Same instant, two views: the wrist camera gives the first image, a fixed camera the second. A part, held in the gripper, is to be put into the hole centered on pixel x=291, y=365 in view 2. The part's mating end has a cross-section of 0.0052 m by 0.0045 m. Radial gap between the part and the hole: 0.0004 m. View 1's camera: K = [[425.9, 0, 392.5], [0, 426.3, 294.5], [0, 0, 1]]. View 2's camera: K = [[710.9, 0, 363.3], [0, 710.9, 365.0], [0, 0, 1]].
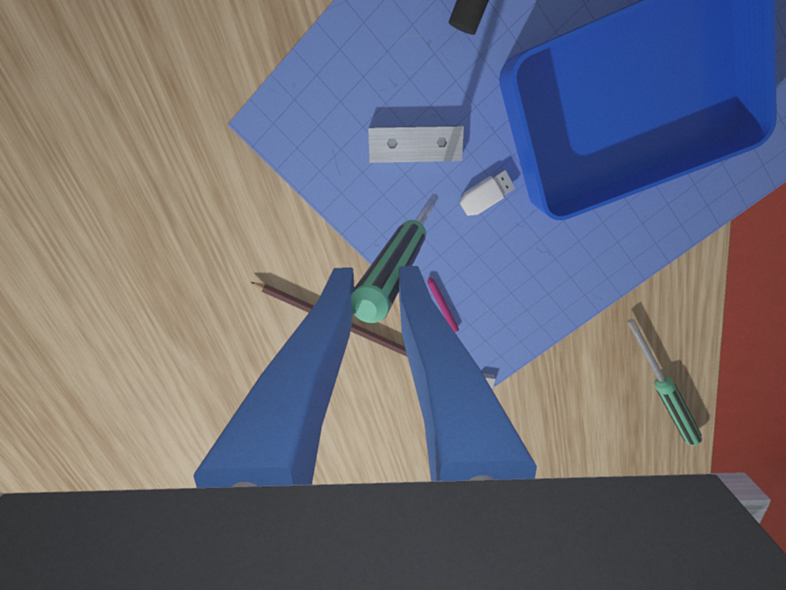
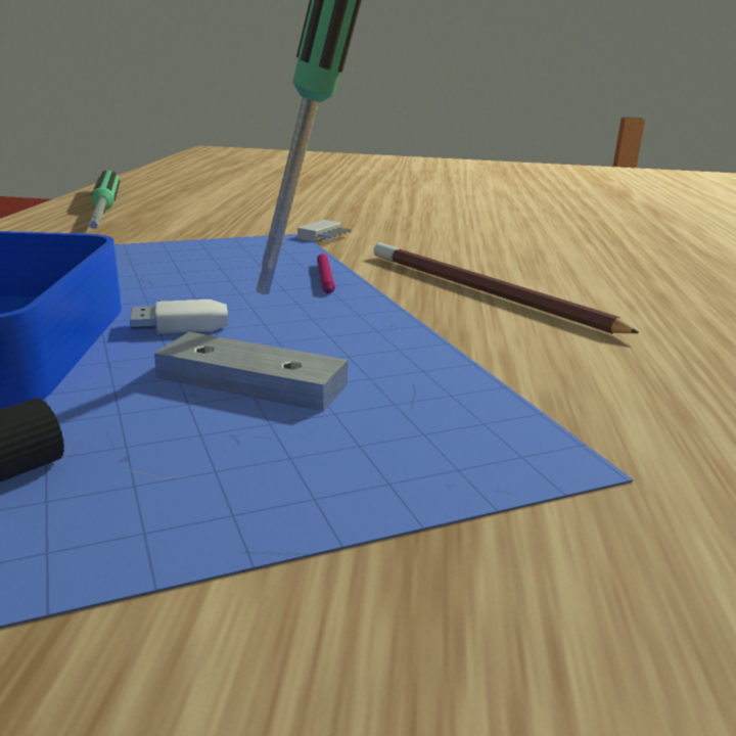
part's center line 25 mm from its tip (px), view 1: (428, 208)
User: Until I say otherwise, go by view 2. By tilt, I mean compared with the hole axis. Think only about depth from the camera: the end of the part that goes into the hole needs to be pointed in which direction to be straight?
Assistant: Toward the camera
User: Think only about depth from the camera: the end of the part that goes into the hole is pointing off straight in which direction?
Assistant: Away from the camera
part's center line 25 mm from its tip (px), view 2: (279, 224)
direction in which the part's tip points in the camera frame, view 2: [-0.29, 0.85, 0.43]
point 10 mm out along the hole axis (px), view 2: (291, 334)
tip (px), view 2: (262, 292)
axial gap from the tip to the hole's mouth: 11 mm
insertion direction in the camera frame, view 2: [-0.04, 0.91, 0.40]
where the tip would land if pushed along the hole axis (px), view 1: (432, 193)
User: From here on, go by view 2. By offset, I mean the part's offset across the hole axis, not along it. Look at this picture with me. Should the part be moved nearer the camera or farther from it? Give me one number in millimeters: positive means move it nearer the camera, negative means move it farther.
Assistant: +39 mm
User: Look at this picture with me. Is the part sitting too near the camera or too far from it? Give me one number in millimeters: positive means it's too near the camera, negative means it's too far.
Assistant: -39 mm
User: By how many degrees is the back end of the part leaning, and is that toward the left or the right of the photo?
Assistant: 14°, toward the right.
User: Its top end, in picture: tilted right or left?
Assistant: right
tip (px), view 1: (434, 197)
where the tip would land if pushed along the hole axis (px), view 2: (262, 321)
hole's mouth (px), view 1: (392, 143)
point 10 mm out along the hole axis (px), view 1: (392, 145)
